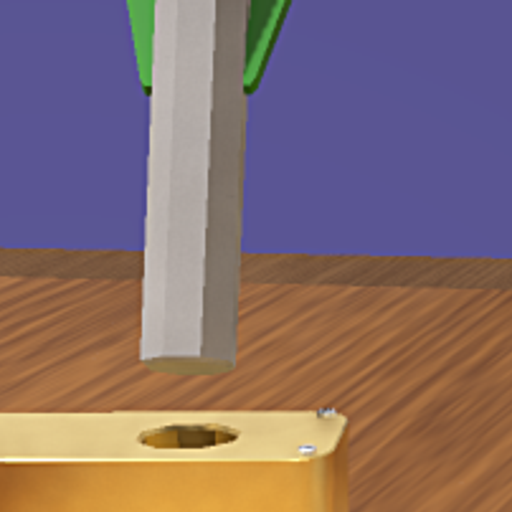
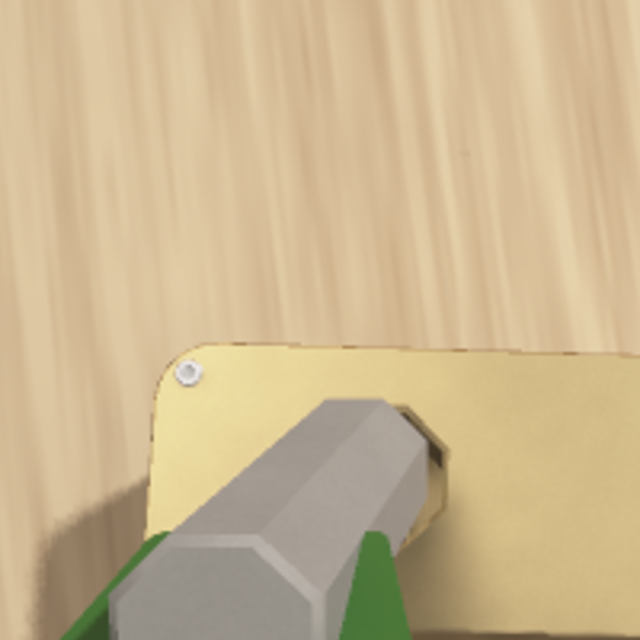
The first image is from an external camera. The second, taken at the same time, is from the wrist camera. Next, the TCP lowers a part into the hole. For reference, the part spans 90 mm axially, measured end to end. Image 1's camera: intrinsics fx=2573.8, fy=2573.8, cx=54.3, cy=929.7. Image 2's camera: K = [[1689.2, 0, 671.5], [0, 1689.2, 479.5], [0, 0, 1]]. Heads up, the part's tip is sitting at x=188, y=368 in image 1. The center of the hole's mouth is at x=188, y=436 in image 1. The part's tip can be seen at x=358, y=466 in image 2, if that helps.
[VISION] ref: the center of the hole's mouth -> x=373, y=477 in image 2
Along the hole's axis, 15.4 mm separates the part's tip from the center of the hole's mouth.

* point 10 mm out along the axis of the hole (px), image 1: x=186, y=393
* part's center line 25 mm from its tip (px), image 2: x=330, y=501
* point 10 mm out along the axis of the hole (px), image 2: x=365, y=465
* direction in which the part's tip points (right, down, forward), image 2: [-0.03, -0.19, 0.98]
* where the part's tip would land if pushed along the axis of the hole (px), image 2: x=370, y=485
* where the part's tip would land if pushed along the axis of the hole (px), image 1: x=190, y=434

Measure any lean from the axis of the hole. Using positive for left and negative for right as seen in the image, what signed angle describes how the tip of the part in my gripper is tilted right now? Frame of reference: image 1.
5°

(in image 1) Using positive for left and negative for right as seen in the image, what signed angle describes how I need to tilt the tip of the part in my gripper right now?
-5°

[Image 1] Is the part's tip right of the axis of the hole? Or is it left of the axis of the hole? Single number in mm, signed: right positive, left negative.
0.5

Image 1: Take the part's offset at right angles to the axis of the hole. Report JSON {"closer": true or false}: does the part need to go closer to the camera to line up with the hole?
{"closer": true}

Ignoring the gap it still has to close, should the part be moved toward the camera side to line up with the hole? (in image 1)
Yes

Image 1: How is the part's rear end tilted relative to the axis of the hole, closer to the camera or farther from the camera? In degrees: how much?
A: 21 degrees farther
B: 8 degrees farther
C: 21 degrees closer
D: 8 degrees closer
A

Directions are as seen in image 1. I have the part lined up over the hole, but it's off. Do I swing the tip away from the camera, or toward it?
Away from the camera.
